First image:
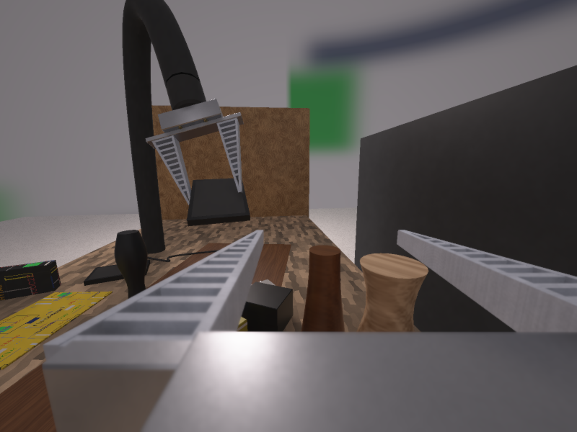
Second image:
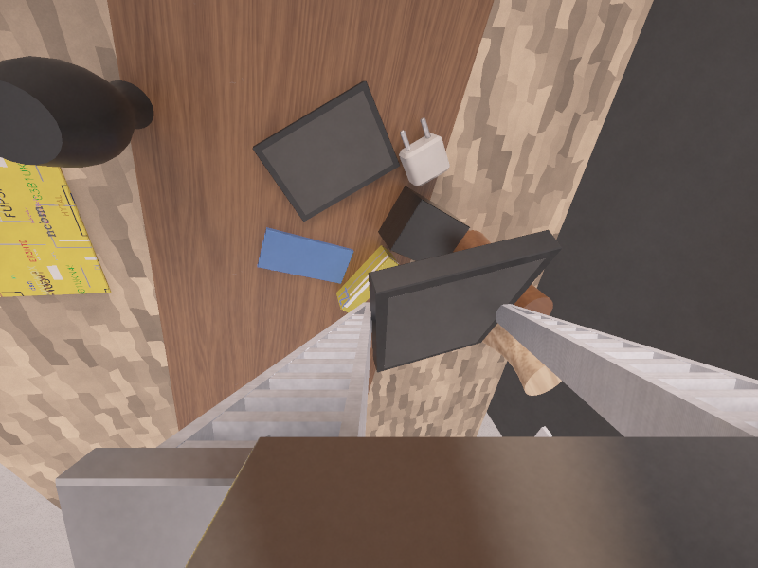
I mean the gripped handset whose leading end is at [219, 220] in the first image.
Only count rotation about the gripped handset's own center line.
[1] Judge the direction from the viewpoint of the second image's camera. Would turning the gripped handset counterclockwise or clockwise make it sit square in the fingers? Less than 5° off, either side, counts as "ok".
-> clockwise
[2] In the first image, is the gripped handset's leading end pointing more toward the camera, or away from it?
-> toward
